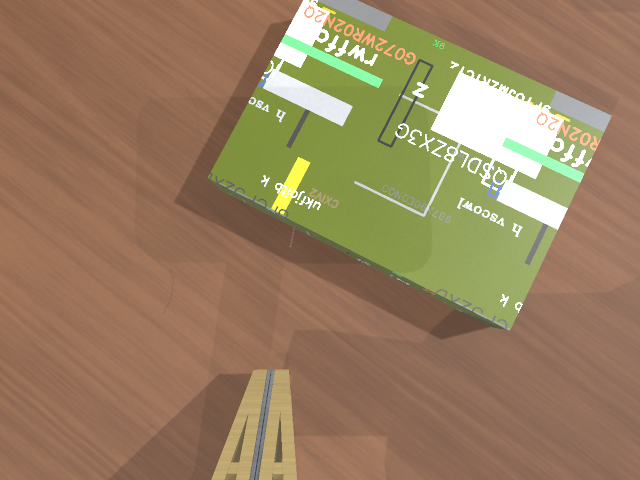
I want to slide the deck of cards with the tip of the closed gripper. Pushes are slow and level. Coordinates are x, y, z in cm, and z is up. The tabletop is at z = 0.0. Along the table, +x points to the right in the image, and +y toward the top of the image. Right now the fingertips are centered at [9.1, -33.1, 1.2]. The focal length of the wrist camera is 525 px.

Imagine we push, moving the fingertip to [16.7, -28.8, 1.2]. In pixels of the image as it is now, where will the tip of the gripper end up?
[561, 215]

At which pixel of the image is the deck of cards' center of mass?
[403, 156]

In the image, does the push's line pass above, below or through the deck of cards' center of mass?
Below it

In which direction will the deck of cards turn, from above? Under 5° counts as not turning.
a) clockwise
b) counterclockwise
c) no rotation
b
